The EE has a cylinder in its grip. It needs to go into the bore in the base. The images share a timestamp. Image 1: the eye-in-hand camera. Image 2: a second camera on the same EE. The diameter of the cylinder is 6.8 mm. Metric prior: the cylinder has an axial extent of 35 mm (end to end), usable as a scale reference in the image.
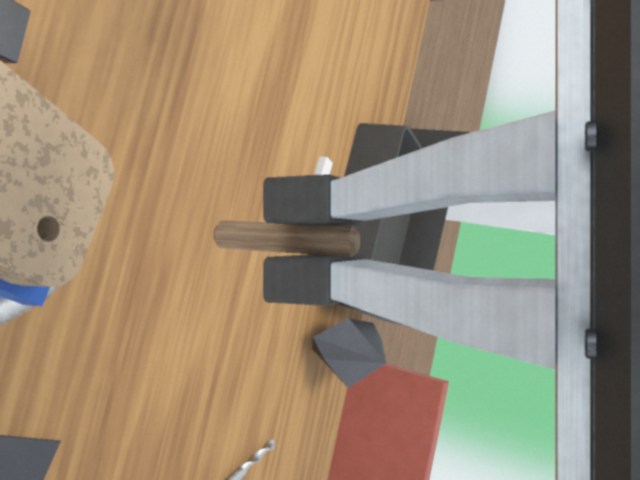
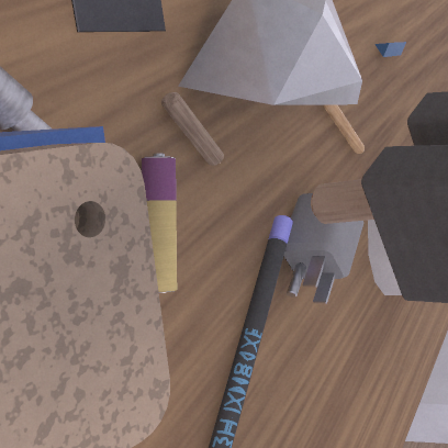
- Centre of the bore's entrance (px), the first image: (48, 228)
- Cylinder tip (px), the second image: (318, 204)
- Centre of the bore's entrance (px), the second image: (90, 219)
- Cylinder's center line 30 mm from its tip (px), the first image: (335, 240)
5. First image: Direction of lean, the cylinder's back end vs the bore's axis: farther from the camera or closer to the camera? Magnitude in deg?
Farther, 4 degrees
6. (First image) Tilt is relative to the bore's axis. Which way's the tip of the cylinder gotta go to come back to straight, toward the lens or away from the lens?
Away
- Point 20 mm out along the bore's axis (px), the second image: (166, 220)
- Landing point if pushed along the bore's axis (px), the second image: (89, 202)
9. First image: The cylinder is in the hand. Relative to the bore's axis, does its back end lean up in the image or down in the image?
Down
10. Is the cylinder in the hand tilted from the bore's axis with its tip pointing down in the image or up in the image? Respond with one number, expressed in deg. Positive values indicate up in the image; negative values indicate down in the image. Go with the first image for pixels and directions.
3
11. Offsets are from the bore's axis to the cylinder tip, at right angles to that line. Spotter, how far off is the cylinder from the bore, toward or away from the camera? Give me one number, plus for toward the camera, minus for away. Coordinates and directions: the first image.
-2.8 mm
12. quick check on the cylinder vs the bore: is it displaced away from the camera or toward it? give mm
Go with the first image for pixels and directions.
away from the camera, 2.8 mm
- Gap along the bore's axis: 54.6 mm
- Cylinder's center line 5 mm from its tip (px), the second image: (343, 201)
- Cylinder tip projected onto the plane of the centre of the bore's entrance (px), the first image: (57, 235)
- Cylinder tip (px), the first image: (218, 234)
